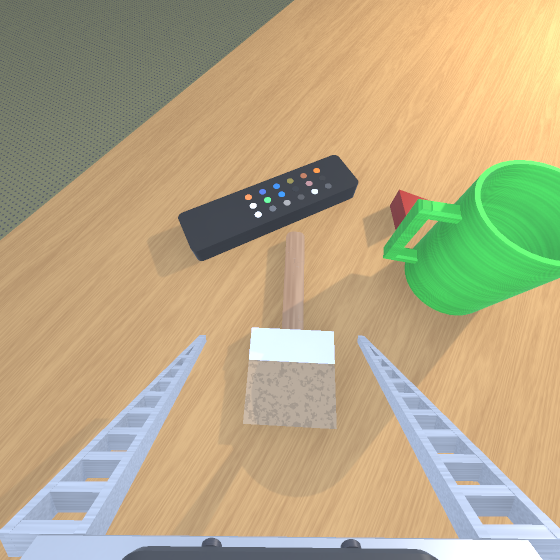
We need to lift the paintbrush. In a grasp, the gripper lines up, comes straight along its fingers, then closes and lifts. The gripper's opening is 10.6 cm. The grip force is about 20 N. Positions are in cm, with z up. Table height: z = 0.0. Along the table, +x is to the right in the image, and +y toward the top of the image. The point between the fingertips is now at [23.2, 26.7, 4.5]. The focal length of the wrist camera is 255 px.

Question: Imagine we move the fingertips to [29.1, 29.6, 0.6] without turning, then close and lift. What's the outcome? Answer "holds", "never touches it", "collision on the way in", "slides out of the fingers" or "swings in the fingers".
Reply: collision on the way in

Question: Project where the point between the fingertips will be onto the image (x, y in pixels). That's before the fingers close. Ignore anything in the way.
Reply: [347, 314]

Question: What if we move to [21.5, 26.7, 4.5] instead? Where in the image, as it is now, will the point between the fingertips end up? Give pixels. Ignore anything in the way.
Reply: [257, 338]

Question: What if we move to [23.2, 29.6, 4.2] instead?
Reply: [281, 301]

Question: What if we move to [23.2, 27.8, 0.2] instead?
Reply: [281, 335]
